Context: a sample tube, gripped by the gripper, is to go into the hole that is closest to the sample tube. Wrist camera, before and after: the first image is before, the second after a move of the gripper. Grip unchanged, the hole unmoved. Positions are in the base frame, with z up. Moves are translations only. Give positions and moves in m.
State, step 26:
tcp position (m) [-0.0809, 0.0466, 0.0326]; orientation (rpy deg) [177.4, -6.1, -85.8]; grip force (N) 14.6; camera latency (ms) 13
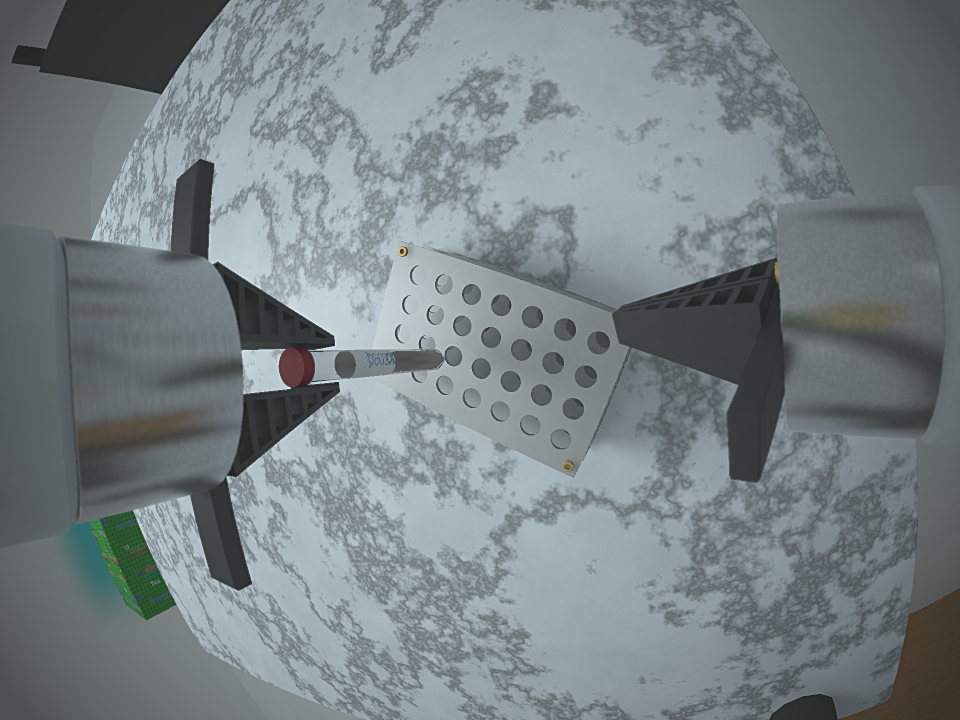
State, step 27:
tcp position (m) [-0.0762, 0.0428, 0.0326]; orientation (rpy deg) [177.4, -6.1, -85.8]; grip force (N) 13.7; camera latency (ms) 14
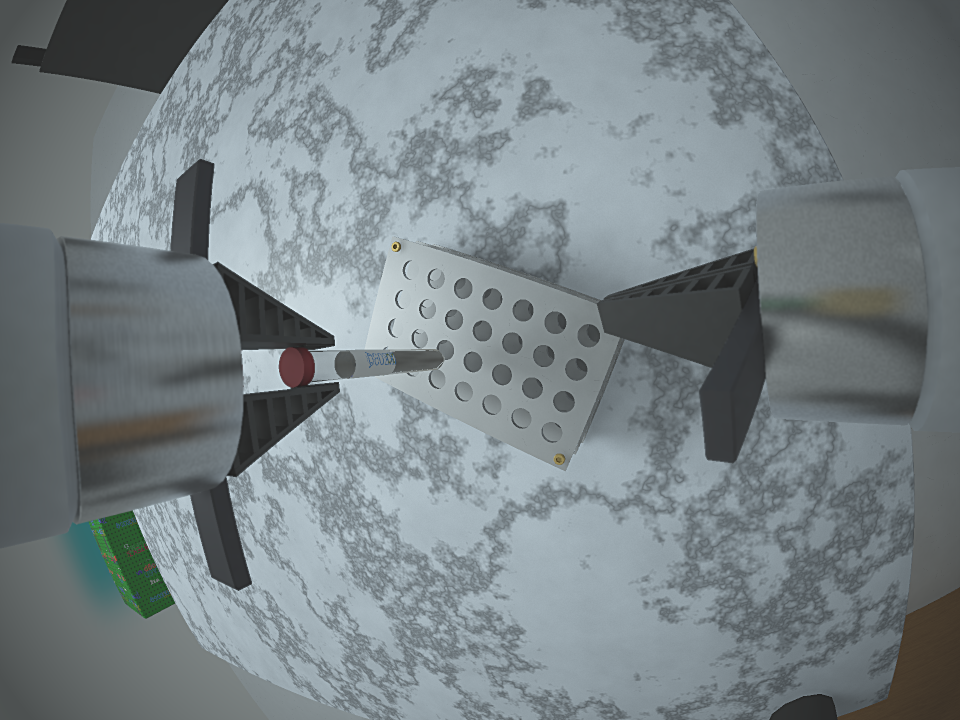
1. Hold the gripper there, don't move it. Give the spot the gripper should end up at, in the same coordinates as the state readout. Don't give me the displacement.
[-0.0762, 0.0428, 0.0326]
